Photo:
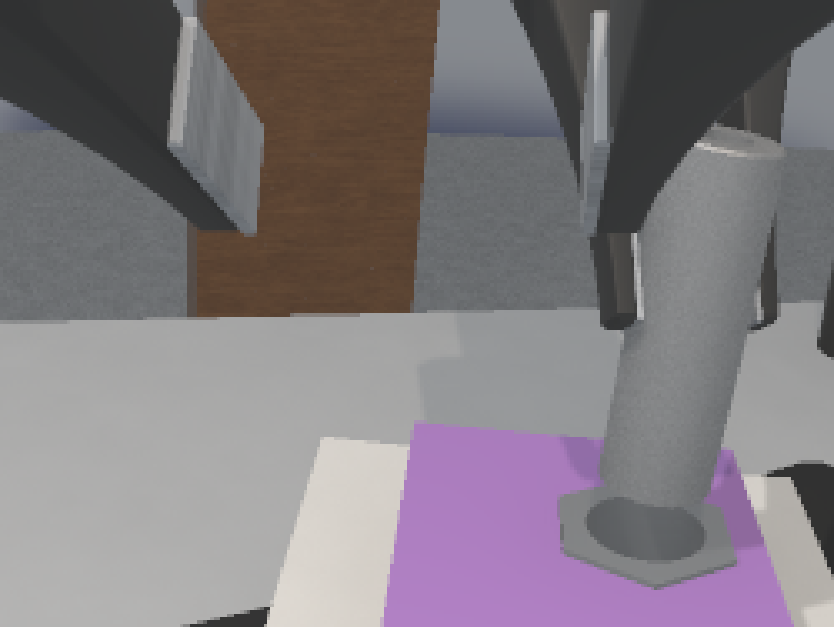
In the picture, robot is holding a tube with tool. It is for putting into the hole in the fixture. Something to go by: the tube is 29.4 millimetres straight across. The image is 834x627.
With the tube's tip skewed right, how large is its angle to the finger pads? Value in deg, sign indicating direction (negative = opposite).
-2.0
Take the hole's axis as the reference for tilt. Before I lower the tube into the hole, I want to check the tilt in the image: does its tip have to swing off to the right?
Yes
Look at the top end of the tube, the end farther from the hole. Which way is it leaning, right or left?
Right
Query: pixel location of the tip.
(654, 477)
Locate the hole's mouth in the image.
(646, 527)
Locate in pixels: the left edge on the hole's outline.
(586, 516)
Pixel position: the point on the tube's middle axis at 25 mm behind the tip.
(673, 391)
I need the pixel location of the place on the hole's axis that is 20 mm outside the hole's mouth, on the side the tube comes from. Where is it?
(658, 462)
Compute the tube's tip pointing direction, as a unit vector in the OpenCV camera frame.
[-0.15, 0.93, 0.34]
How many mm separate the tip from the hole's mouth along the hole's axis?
15.1 mm
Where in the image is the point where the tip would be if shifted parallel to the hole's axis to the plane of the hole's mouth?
(645, 527)
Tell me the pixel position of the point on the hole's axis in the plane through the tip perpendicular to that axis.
(655, 478)
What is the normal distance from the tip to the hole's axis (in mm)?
0.3
